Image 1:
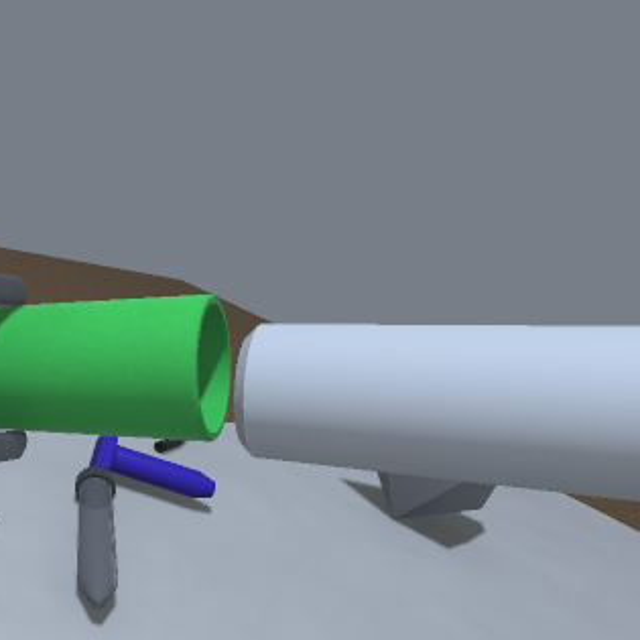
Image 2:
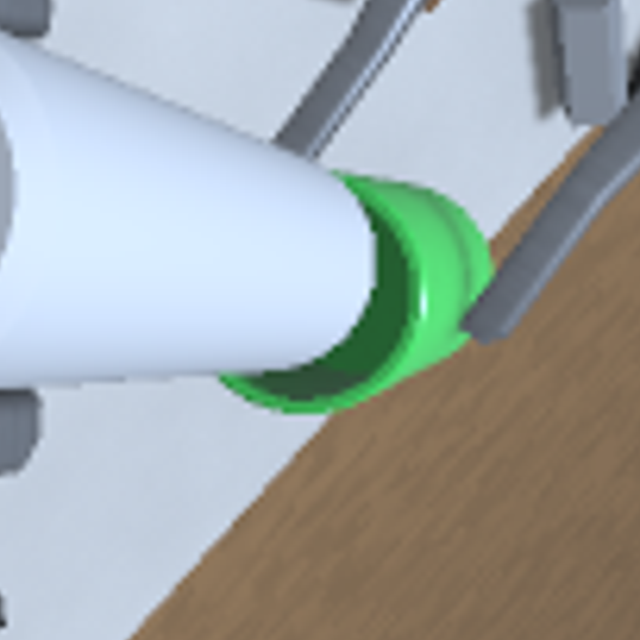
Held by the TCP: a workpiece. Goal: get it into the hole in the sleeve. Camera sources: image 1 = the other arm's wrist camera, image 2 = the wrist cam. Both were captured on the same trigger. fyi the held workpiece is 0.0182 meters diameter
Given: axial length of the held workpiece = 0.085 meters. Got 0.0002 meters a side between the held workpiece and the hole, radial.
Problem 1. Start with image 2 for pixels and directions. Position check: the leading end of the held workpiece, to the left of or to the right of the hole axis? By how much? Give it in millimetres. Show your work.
Tip at [267, 261], hole at [299, 290]
Gap along the axis ≈ 4.6 mm
Pushed straight in, it lands at [277, 260]
Its miss has a component of 22.0 px to the left
Scale that way ≈ 11.81 px/mm
Offset = 22.0 / 11.81 = 1.9 mm
Answer: 1.9 mm left
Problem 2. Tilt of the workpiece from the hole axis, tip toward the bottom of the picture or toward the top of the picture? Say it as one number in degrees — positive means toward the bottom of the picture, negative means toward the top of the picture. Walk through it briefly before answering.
Tip at [267, 261]
50 mm back along its center line: [89, 231]
If it were straight, that would be at [105, 273]
The difference has a component of 41.3 px toward the top of the picture
At about 16.66 px/mm, that's 41.3 / 16.66 = 2.5 mm
Its tail end leans asin(2.5 / 50) = 3° that way, so its tip points toward the bottom of the picture
Answer: 3
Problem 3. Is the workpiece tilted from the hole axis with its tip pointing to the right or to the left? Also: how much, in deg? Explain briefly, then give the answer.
Tip at [267, 261]
50 mm back along its center line: [89, 231]
If it were straight, that would be at [105, 273]
The difference has a component of 16.3 px to the left
At about 16.1 px/mm, that's 16.3 / 16.1 = 1.0 mm
Its tail end leans asin(1.0 / 50) = 1° that way, so its tip points to the right
Answer: 1 deg right
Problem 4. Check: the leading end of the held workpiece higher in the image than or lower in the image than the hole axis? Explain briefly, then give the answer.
Tip at [267, 261], hole at [299, 290]
Gap along the axis ≈ 4.6 mm
Pushed straight in, it lands at [277, 260]
Its miss has a component of 30.5 px toward the top of the picture
Scale that way ≈ 11.8 px/mm
Offset = 30.5 / 11.8 = 2.6 mm
Answer: higher
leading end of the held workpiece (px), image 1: [247, 389]
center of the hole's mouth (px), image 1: [215, 368]
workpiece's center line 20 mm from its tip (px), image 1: [422, 400]
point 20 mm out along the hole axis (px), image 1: [378, 368]
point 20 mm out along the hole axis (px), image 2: [252, 298]
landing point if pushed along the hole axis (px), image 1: [213, 389]
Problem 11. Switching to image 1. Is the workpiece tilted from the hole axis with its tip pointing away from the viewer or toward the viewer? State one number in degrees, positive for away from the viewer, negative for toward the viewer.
2
